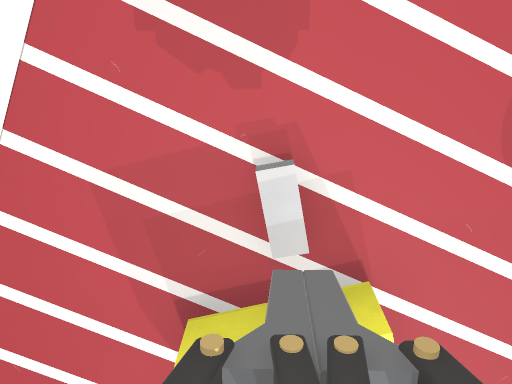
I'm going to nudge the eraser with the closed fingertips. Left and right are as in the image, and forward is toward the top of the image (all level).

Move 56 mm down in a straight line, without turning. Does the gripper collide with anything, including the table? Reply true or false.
false
